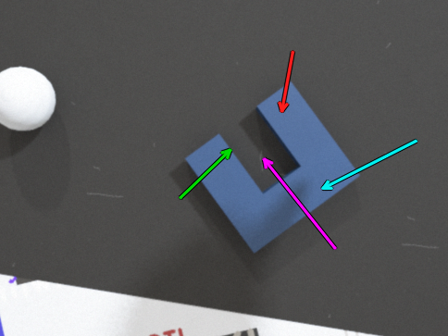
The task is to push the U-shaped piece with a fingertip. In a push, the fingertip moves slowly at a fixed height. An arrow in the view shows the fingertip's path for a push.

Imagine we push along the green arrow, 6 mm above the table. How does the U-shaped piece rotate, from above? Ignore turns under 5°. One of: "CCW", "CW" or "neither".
CW
